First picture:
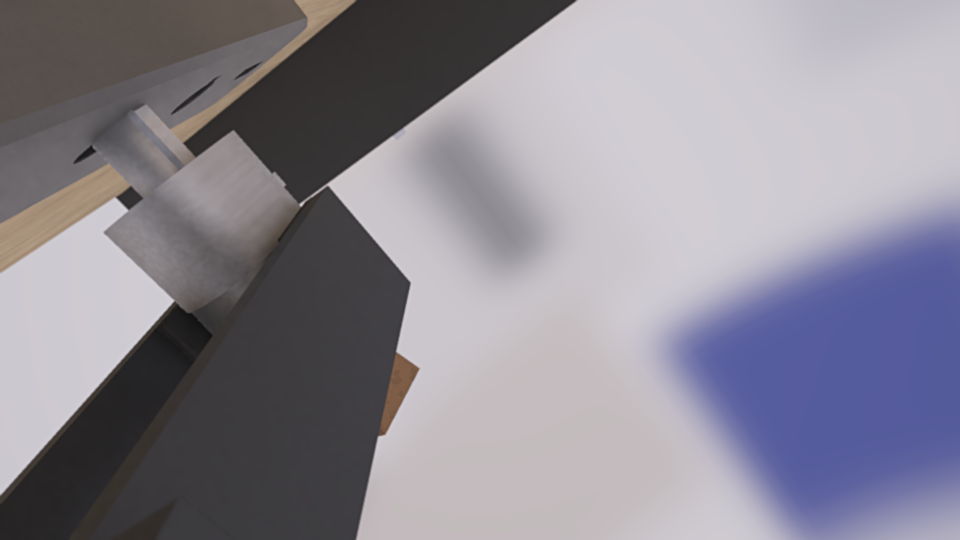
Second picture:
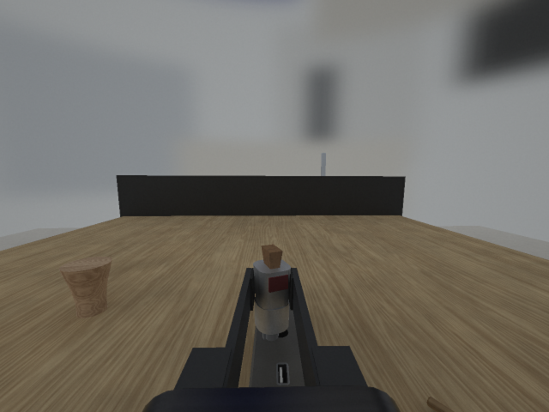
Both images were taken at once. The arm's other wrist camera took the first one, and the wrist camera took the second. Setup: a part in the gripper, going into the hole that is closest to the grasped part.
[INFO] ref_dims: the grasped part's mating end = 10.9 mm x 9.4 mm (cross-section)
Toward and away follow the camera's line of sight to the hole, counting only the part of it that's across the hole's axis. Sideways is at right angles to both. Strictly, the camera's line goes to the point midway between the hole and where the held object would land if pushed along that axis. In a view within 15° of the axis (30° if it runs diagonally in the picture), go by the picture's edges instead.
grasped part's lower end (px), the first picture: [118, 125]
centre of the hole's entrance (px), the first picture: [104, 140]
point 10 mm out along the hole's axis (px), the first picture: [154, 191]
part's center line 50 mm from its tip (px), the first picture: [345, 362]
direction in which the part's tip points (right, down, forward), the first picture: [-0.58, -0.73, -0.36]
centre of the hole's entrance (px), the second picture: [280, 332]
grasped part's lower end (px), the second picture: [271, 336]
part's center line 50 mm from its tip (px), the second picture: [271, 265]
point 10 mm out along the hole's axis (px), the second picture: [280, 318]
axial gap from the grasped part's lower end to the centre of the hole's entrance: 0 mm
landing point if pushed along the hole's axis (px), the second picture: [271, 336]
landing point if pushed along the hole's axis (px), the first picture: [117, 124]
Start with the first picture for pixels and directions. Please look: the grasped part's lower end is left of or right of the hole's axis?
right
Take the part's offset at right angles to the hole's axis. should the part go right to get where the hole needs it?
no
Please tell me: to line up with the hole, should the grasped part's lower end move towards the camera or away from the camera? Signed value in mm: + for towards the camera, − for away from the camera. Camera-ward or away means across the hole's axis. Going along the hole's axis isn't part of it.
-7
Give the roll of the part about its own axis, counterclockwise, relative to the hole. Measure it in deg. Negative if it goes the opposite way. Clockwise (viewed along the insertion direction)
22
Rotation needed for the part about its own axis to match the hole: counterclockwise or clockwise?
clockwise
